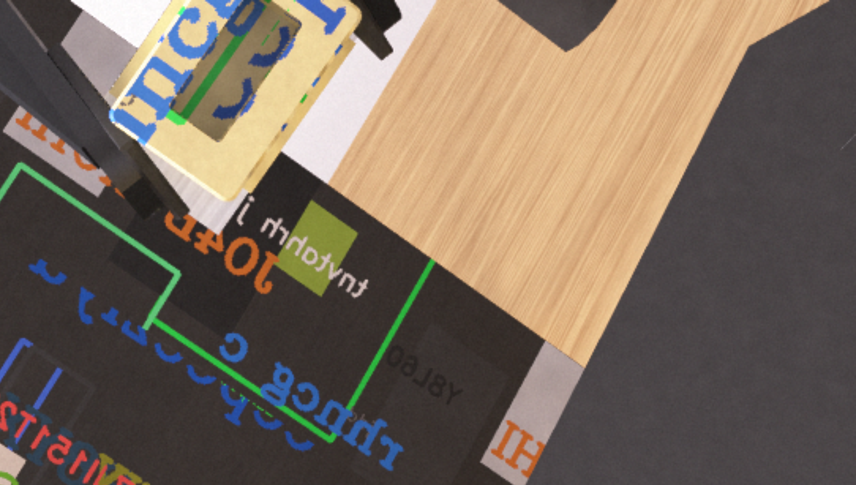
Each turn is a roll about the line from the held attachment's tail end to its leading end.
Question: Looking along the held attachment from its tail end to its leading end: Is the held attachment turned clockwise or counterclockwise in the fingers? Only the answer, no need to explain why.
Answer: Clockwise
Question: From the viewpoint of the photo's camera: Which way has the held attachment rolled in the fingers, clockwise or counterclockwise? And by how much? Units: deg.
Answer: 17 degrees counterclockwise
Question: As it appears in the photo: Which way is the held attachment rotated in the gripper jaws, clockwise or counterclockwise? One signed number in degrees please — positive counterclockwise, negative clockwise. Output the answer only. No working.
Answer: 17
